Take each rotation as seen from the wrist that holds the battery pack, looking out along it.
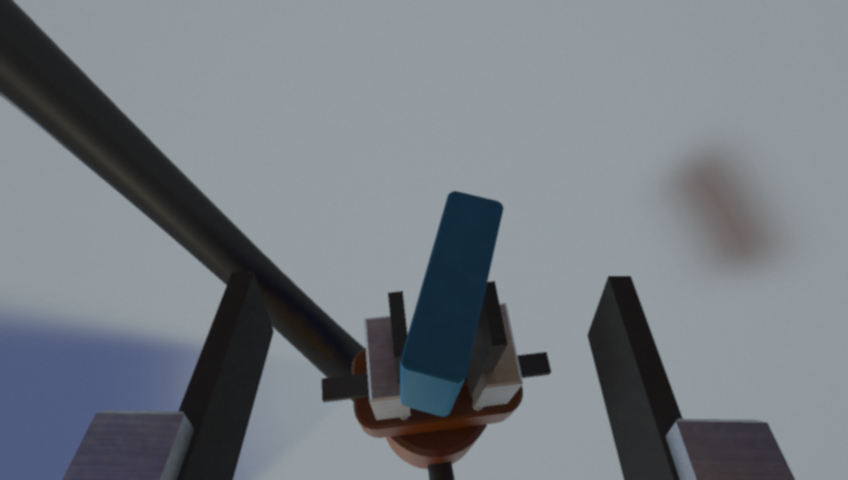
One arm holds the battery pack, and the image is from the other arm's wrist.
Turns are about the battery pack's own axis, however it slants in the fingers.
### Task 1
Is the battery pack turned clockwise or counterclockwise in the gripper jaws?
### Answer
counterclockwise
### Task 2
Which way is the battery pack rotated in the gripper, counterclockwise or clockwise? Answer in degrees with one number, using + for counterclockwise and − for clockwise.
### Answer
22
